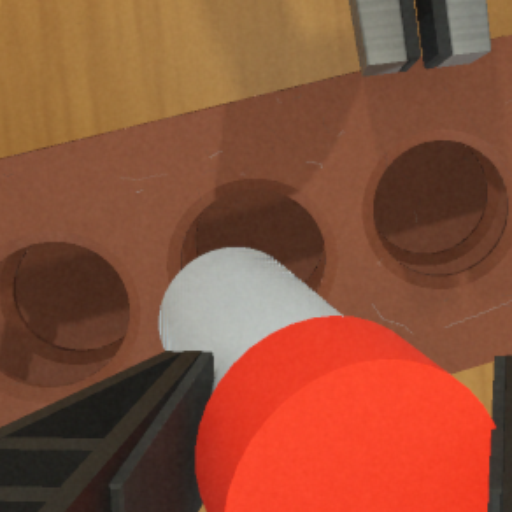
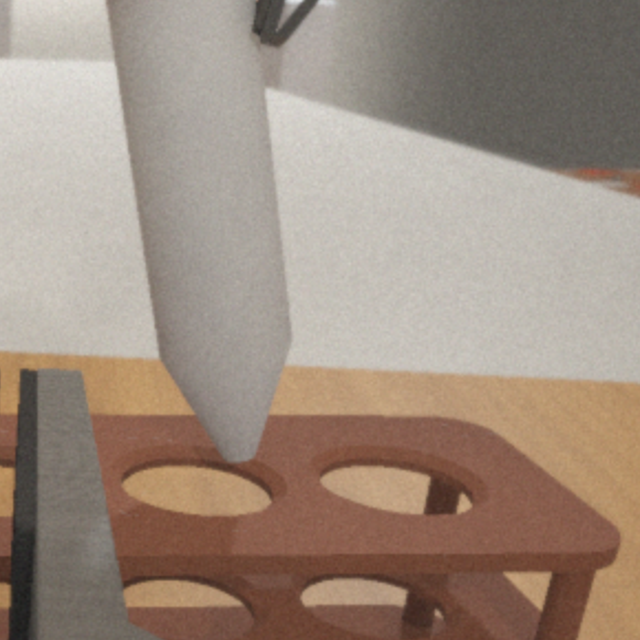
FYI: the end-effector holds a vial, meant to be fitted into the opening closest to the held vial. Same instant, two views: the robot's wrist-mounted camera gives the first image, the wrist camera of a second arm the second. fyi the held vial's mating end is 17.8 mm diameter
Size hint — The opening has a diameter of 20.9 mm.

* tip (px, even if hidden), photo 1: (212, 291)
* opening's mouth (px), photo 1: (253, 261)
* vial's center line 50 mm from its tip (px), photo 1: (288, 392)
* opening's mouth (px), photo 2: (197, 477)
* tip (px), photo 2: (239, 456)
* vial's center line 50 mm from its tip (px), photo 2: (191, 89)
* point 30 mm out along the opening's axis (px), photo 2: (222, 265)
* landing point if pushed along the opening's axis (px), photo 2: (237, 471)
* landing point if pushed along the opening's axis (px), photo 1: (214, 287)

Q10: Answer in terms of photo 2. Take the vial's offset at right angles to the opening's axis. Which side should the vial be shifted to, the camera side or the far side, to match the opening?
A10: The camera side, 4 mm.

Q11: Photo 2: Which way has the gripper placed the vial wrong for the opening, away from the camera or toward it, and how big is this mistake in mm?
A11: Away from the camera, 4 mm.

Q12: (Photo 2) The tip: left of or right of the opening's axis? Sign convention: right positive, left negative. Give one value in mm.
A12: +5

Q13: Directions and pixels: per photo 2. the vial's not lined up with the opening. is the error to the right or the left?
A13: to the right

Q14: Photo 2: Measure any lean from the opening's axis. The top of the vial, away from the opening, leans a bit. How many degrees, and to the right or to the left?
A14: 14° to the left

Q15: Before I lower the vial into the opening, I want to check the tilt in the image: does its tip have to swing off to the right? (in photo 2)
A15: No

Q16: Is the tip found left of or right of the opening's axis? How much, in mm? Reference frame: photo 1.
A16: left, 6 mm

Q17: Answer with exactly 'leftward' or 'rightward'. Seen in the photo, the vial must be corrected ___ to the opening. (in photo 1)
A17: rightward
